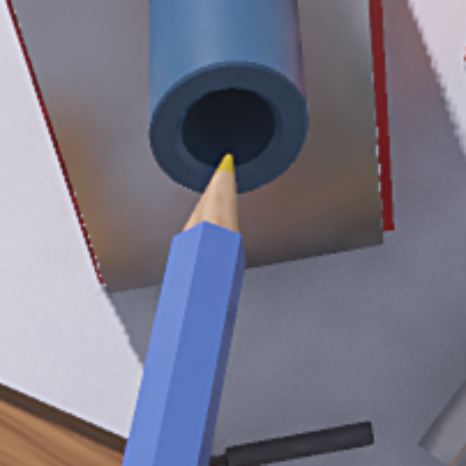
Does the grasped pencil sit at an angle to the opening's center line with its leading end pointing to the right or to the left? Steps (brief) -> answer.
Leading end at (228, 157)
30 mm back along its center line: (191, 342)
If it were straight, that would be at (237, 341)
The difference has a component of 46.6 px to the left
At about 8.96 px/mm, that's 46.6 / 8.96 = 5.2 mm
Its back end leans asin(5.2 / 30) = 10° that way, so its leading end points to the right
Final answer: Right
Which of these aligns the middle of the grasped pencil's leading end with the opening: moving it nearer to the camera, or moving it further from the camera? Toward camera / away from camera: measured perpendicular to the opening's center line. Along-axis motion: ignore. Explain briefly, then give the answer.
Leading end at (228, 157), opening at (228, 134)
Gap along the axis ≈ 9.1 mm
Pushed straight in, it lands at (226, 109)
Its miss has a component of 25.3 px nearer to the camera
Scale that way ≈ 6.63 px/mm
Offset = 25.3 / 6.63 = 3.8 mm
Final answer: Further
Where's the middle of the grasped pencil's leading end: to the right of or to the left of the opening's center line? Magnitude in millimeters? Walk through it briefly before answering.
Leading end at (228, 157), opening at (228, 134)
Gap along the axis ≈ 9.1 mm
Pushed straight in, it lands at (226, 109)
Its miss has a component of 0.7 px to the left
Scale that way ≈ 7.89 px/mm
Offset = 0.7 / 7.89 = 0.1 mm
Final answer: Left, 0.1 mm
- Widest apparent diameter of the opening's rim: 95 px
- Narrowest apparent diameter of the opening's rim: 78 px
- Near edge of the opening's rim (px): (226, 93)
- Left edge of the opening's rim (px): (181, 139)
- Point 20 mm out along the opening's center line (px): (233, 244)
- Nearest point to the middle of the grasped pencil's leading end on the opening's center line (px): (230, 182)
